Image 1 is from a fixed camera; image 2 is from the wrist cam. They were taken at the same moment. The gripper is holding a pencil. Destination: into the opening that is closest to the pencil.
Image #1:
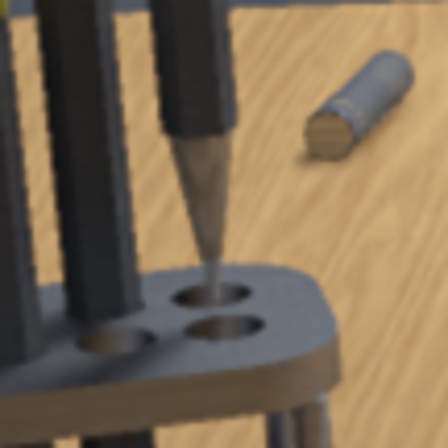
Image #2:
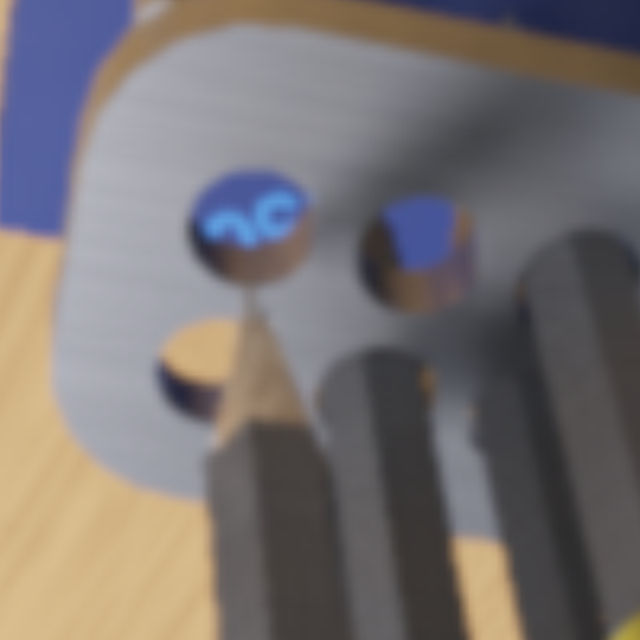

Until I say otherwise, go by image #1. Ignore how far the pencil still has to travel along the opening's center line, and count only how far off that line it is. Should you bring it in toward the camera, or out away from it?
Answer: In toward the camera

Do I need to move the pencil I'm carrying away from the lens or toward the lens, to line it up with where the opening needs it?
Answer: I need to move it toward the lens.

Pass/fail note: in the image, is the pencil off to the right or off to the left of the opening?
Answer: Off to the left
